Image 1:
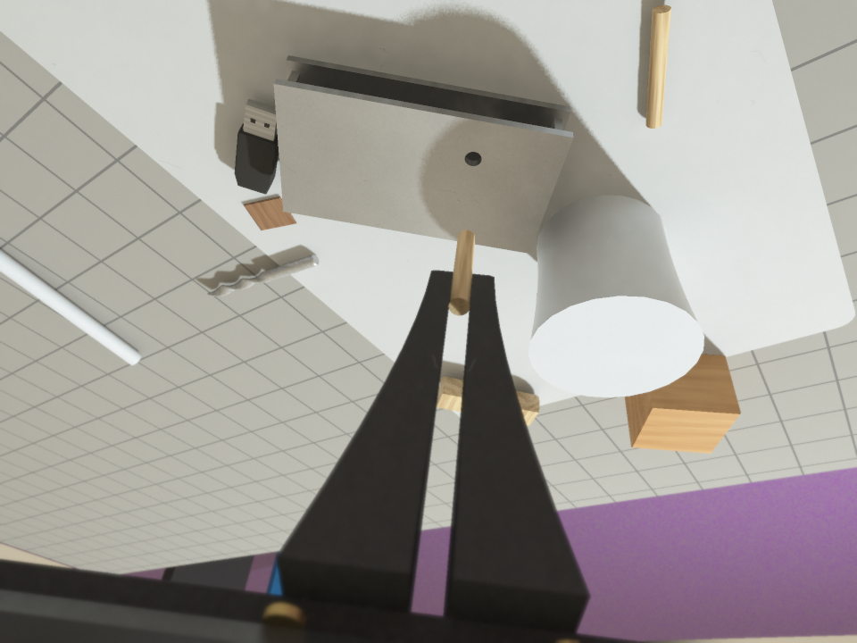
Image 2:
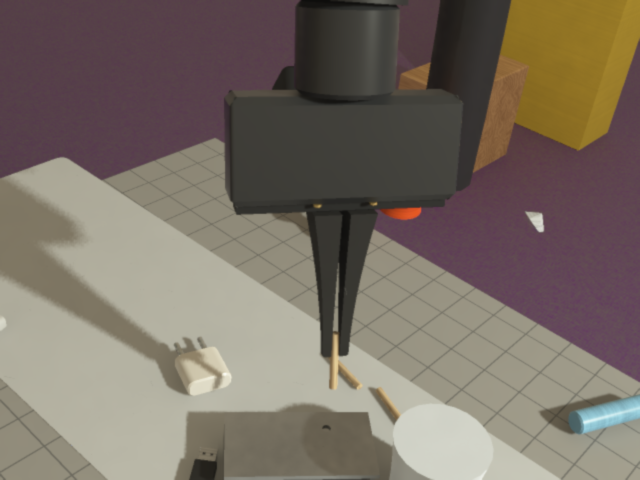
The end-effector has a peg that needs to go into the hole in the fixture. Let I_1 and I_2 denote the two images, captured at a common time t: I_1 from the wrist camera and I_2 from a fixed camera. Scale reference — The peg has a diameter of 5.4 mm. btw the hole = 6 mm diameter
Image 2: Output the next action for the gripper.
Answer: Tilt the peg's rear end 6° right and 15° to the near side, pivoting on its leading end. Move the peg 0.1 cm to the far side. Then push it straight in.
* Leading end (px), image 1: [466, 237]
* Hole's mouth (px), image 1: [473, 159]
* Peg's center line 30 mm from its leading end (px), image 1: [461, 287]
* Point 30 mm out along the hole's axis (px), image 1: [468, 214]
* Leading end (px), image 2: [333, 387]
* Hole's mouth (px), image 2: [326, 428]
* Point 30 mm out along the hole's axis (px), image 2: [331, 397]
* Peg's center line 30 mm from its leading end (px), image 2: [334, 346]
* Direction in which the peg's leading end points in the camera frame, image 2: [-0.03, 0.94, 0.33]
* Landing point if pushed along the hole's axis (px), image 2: [326, 429]
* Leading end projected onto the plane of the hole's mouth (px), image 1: [473, 160]
